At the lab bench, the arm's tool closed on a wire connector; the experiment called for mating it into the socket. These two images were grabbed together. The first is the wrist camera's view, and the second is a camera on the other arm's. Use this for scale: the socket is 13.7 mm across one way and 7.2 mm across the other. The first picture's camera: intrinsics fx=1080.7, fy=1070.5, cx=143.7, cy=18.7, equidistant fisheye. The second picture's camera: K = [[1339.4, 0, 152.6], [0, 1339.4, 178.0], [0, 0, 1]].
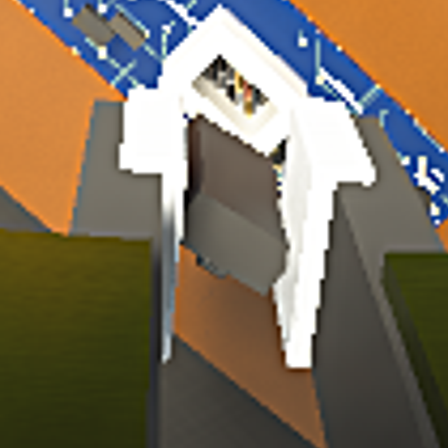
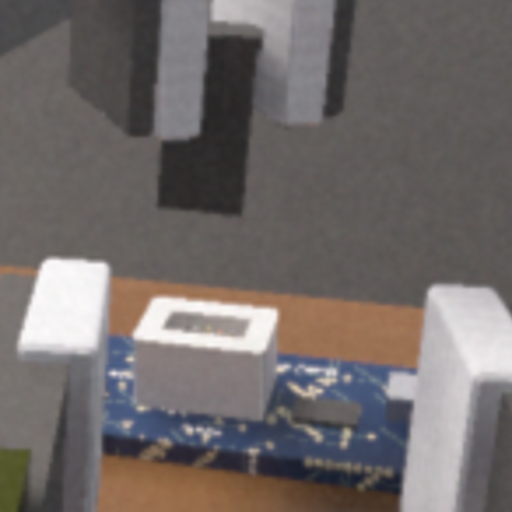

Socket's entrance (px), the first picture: [235, 97]
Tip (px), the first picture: [221, 151]
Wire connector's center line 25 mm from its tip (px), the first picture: [231, 231]
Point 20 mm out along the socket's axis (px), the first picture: [235, 140]
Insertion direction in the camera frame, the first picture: [0.08, -0.24, 0.97]
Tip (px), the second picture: [200, 205]
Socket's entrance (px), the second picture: [207, 323]
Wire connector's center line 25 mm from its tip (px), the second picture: [212, 48]
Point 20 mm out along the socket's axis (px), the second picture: [207, 209]
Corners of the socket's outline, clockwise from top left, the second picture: [171, 309], [252, 318], [244, 339], [160, 329]
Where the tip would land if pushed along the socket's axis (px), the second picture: [200, 329]
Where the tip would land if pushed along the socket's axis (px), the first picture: [223, 103]
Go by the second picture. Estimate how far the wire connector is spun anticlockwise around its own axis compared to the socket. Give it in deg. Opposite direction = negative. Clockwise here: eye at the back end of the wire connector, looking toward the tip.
8
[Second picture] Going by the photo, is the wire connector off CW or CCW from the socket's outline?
It's off 8° CCW.
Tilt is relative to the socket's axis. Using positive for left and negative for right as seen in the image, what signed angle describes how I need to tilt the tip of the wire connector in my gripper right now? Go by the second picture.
-4°
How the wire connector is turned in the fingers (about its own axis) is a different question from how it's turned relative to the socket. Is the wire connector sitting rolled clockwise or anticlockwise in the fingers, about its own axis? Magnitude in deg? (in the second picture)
Clockwise, 31 degrees
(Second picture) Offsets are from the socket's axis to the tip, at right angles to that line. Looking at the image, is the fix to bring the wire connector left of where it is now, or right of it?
The fix is to bring it right.
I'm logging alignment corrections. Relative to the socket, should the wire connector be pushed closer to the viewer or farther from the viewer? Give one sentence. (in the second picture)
It should be pushed farther from the viewer.
